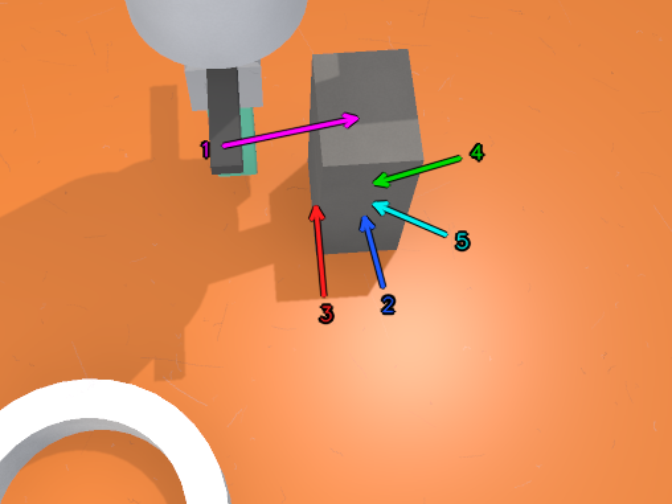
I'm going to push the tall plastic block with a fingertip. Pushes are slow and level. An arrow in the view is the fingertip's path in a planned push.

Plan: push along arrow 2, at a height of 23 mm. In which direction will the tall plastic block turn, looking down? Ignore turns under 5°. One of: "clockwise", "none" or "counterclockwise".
none
